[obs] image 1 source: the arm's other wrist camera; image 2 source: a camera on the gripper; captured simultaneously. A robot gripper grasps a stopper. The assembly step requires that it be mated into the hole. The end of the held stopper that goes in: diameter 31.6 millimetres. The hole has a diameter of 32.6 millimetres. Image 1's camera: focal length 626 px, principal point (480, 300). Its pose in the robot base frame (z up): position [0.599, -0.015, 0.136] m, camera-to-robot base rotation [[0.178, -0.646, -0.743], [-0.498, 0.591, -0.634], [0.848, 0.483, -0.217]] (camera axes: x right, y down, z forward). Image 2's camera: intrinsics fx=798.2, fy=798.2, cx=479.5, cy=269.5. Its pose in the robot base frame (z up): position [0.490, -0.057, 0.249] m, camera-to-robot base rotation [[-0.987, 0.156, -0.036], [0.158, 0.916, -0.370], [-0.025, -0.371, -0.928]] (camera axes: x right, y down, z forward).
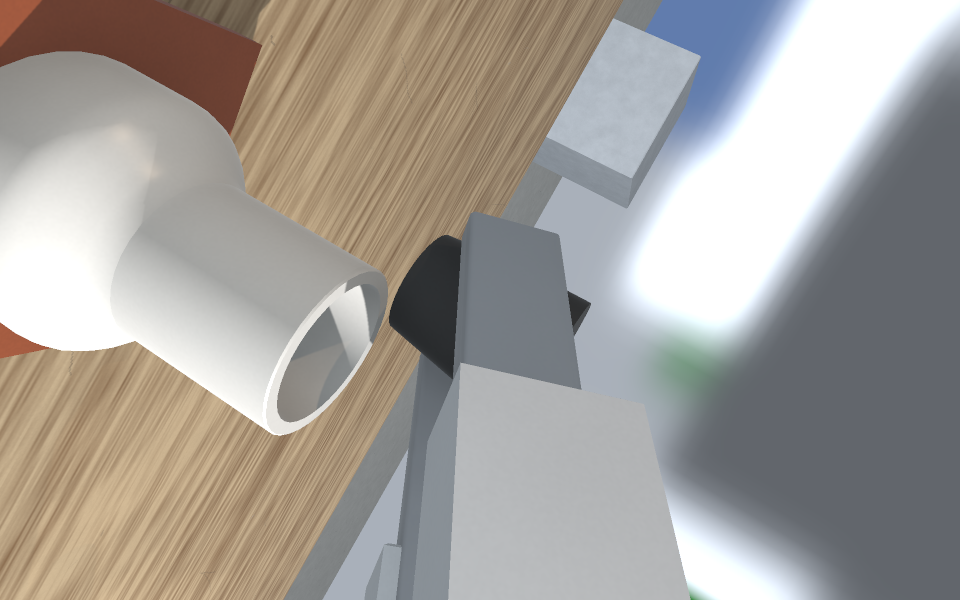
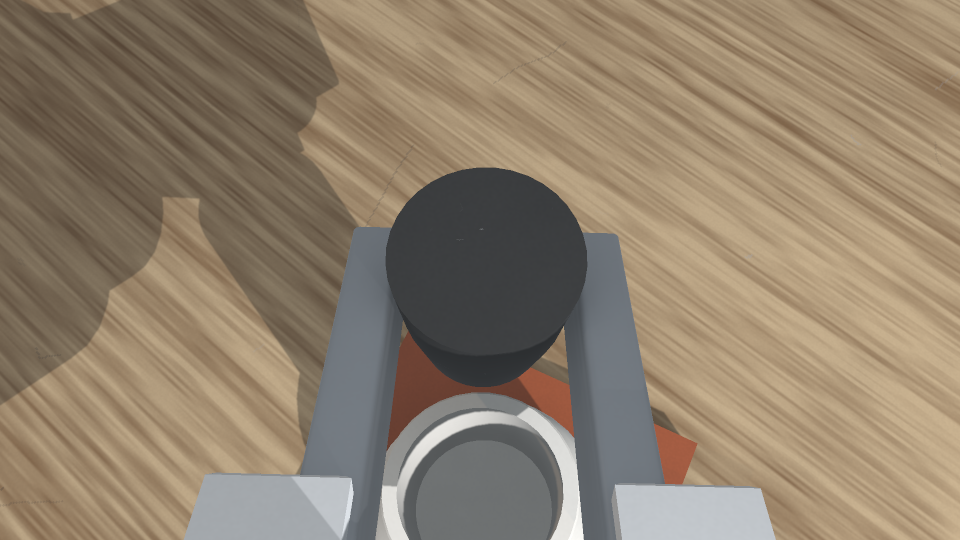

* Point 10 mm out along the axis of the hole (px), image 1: (372, 378)
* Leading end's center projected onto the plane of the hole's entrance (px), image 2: (482, 325)
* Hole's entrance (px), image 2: (479, 490)
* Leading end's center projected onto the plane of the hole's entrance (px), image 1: (419, 280)
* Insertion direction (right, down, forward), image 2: [0.02, 0.37, 0.93]
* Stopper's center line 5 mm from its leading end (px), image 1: (438, 292)
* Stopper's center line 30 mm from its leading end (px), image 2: (485, 273)
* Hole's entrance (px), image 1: (332, 353)
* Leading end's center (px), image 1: (421, 282)
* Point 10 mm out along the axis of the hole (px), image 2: (478, 484)
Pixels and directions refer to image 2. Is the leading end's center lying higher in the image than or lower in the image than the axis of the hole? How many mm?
Higher, 33.7 mm
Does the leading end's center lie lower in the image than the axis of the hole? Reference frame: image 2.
No
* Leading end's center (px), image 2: (482, 324)
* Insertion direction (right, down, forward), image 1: [-0.85, -0.48, 0.22]
